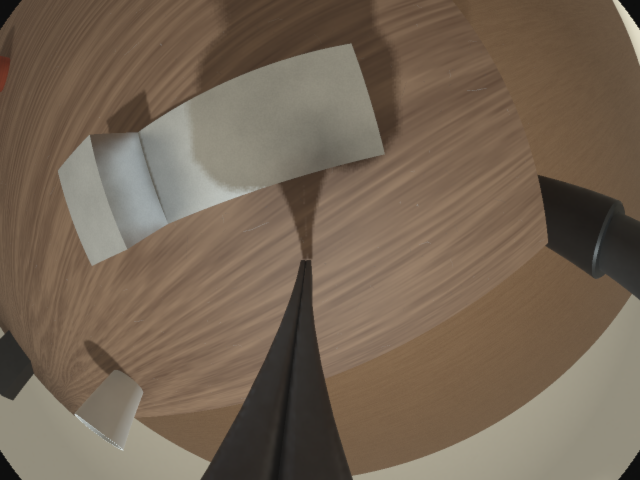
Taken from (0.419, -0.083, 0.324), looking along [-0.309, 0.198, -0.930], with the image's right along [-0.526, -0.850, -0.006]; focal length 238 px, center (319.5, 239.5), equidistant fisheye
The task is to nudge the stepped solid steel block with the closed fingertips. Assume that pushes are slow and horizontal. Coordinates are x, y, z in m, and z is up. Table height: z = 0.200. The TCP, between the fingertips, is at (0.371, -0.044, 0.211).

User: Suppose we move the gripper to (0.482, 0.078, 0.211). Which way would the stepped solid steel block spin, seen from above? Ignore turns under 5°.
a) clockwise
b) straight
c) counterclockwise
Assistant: a
